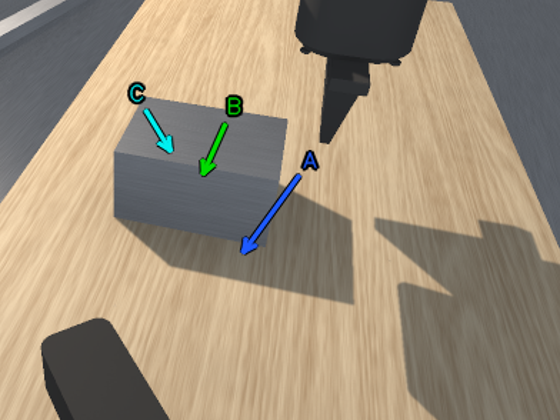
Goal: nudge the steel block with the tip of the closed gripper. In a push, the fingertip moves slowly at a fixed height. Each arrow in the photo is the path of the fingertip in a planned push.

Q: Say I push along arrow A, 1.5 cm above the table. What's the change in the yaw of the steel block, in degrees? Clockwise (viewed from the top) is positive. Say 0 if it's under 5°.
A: 15
